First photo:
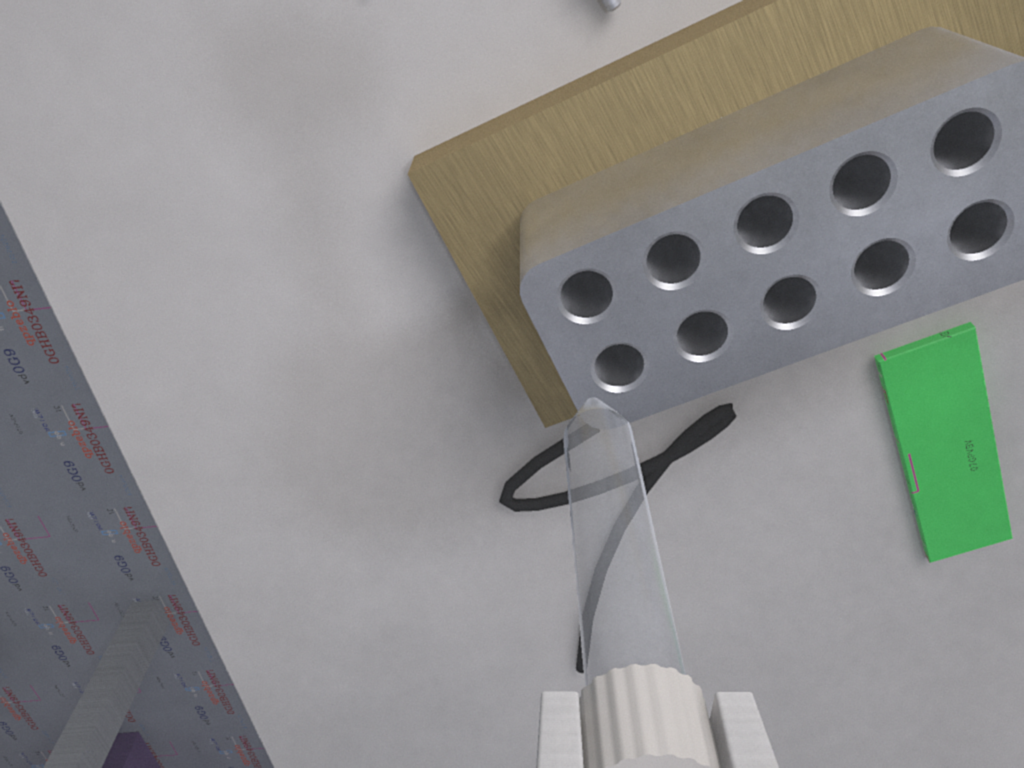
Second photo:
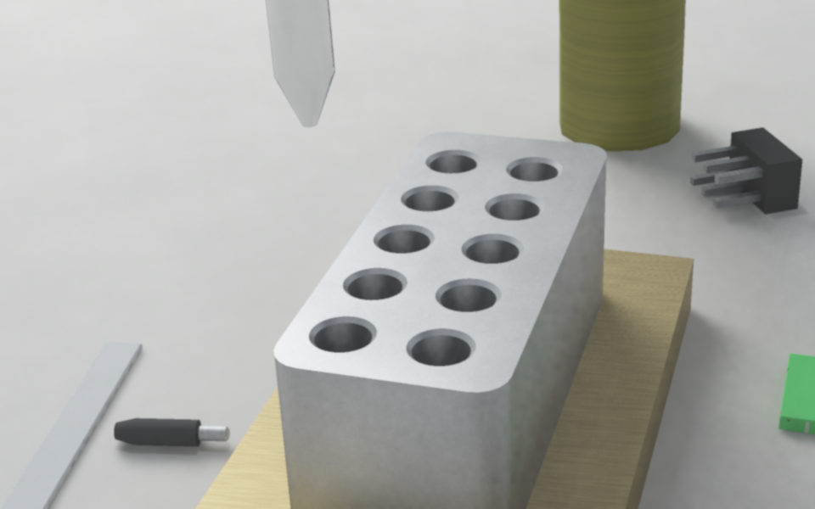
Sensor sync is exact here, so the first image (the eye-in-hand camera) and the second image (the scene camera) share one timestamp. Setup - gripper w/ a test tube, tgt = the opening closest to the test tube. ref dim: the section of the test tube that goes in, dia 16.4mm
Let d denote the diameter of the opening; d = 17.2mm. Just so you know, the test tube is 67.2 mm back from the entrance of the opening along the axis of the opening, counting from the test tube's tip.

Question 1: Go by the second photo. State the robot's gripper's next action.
Move the test tube 5 mm right. Then guide it straight in.
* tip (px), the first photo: (593, 404)
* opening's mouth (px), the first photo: (586, 296)
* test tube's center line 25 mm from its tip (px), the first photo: (602, 463)
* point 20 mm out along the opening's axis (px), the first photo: (591, 325)
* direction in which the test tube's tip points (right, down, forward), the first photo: [0.00, -0.51, 0.86]
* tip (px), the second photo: (309, 124)
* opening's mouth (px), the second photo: (342, 334)
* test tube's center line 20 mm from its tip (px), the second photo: (302, 54)
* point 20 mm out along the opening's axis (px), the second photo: (338, 274)
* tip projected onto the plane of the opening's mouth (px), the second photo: (327, 335)
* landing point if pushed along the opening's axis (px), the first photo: (576, 288)
